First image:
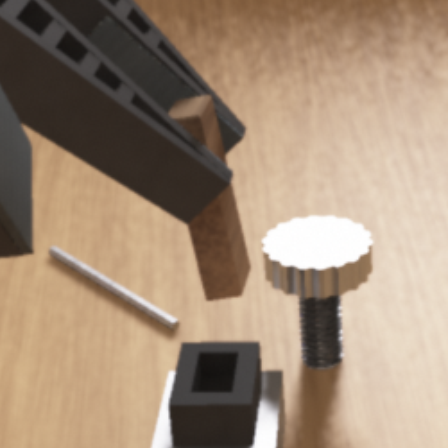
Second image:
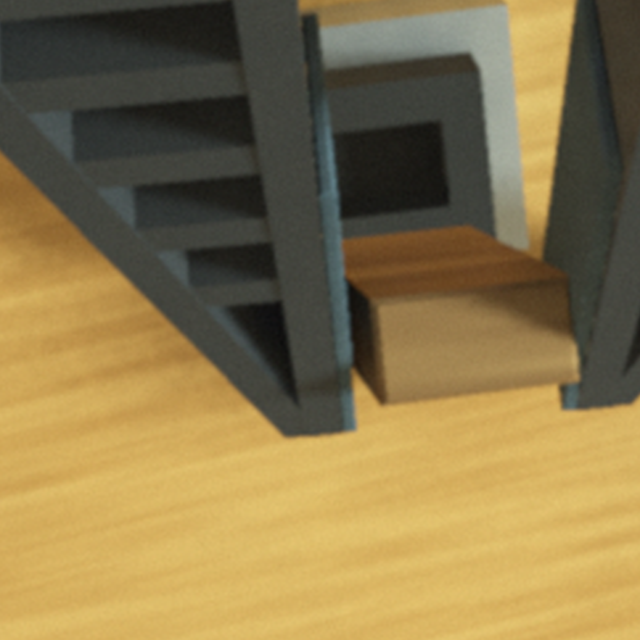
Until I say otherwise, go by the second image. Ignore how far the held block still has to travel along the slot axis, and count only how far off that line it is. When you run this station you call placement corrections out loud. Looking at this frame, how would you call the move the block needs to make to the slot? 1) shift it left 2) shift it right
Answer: 1

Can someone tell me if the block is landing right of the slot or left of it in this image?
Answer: It's landing right of it.

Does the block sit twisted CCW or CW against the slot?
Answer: It sits twisted 1.8° CW.

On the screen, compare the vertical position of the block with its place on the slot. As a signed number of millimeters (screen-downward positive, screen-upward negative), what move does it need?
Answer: -4.9 mm

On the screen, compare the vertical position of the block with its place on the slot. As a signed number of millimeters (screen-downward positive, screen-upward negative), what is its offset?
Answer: +4.9 mm

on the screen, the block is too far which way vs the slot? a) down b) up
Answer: a

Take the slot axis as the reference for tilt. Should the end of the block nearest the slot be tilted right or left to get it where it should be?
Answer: right

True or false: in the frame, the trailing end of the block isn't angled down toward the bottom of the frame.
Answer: True

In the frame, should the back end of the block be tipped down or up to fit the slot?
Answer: down

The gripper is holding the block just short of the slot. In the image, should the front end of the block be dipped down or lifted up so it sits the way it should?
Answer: up
